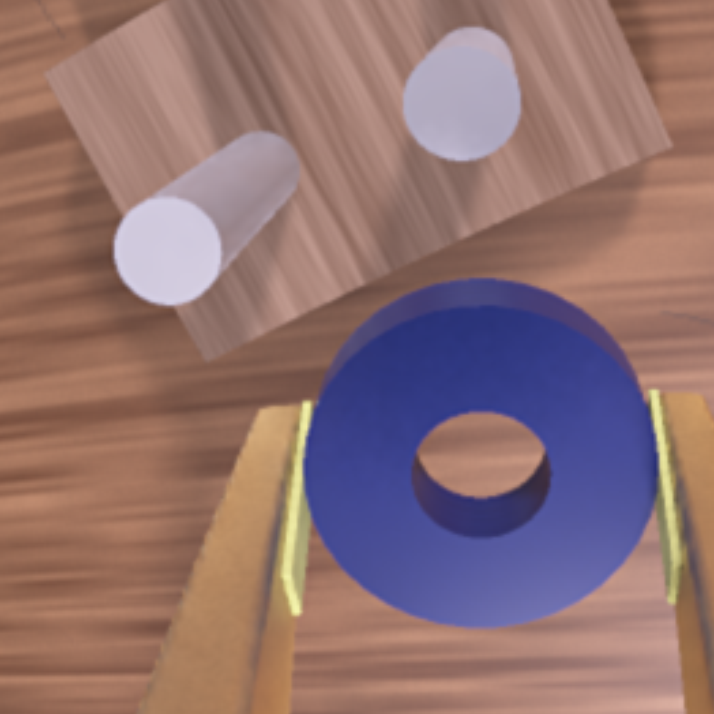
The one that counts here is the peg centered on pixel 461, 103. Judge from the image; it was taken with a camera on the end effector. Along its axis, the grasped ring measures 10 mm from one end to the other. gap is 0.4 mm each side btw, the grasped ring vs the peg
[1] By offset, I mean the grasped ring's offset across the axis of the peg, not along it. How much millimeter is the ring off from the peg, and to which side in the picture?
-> 2 mm to the right
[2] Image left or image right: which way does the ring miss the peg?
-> Image right
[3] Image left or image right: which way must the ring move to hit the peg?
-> Image left
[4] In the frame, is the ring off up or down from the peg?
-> down
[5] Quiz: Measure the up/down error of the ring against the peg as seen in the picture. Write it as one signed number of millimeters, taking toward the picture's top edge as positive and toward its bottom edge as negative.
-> -35 mm
